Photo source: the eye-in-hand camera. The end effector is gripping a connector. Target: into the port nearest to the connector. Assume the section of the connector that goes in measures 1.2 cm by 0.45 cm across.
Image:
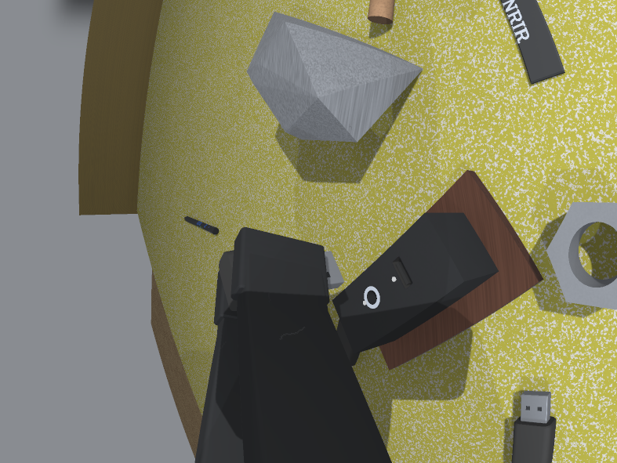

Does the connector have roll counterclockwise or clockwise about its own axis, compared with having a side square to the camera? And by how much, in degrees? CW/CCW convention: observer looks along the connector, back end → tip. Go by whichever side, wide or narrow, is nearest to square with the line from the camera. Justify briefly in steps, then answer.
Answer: Across its tip, its midline runs from (328, 254) to (341, 285)
Square to the camera, that would run from (332, 251) to (336, 287)
So it's rolled about 26° counterclockwise
Final answer: 26 deg counterclockwise
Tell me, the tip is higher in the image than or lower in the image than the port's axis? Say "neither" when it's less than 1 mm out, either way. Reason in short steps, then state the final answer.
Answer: Tip at (334, 269), port at (402, 272)
Gap along the axis ≈ 31.5 mm
Pushed straight in, it lands at (397, 261)
Its miss has a component of 12.1 px up in the image
Scale that way ≈ 2.58 px/mm
Offset = 12.1 / 2.58 = 4.7 mm
Final answer: Higher
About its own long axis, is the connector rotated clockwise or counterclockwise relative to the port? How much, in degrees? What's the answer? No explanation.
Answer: 1 deg clockwise
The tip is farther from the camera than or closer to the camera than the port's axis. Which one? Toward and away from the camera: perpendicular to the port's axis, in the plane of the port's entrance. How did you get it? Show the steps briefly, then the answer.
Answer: Tip at (334, 269), port at (402, 272)
Gap along the axis ≈ 31.5 mm
Pushed straight in, it lands at (397, 261)
Its miss has a component of 3.2 px farther from the camera
Scale that way ≈ 1.91 px/mm
Offset = 3.2 / 1.91 = 1.7 mm
Final answer: Farther
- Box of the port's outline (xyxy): [391, 255, 413, 289]
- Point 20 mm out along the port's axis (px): (365, 278)
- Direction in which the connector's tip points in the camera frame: [0.87, -0.03, 0.48]
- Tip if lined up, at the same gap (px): (339, 282)
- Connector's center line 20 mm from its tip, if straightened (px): (283, 275)
